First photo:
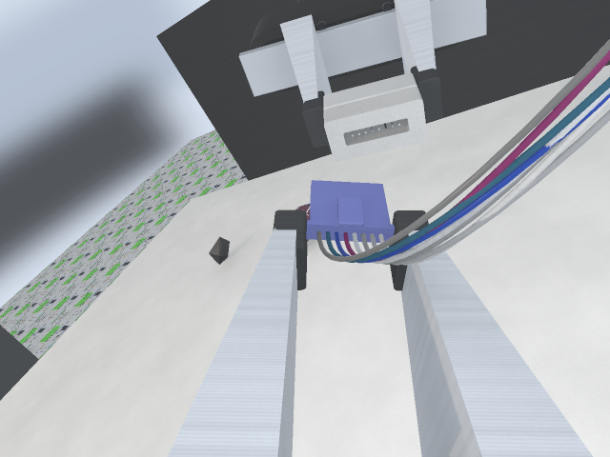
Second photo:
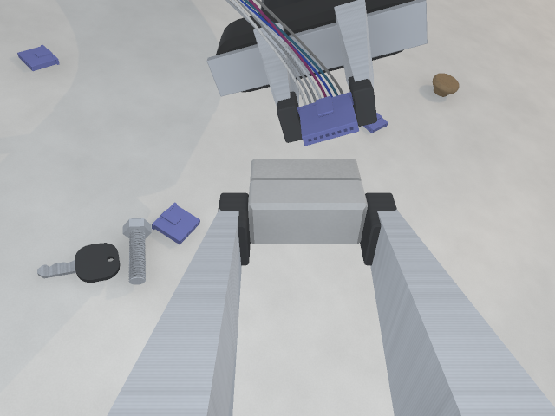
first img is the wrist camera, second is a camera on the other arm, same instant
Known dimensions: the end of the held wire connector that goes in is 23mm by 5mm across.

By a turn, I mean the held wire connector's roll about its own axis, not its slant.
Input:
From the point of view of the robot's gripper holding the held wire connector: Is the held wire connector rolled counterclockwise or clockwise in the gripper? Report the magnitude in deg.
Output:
clockwise, 3 degrees

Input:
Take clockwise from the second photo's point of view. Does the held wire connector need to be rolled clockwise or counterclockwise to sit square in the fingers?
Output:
clockwise

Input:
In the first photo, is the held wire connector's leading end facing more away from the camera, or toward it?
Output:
away

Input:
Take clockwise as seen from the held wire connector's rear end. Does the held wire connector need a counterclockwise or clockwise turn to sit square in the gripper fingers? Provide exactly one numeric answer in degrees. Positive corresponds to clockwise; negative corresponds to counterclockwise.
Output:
-3
